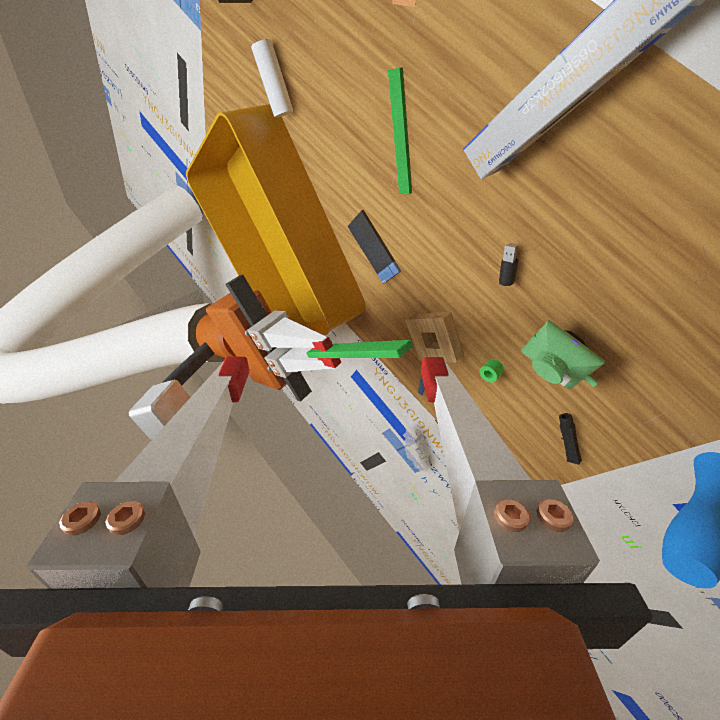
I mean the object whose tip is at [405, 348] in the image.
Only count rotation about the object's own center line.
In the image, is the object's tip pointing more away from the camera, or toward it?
toward
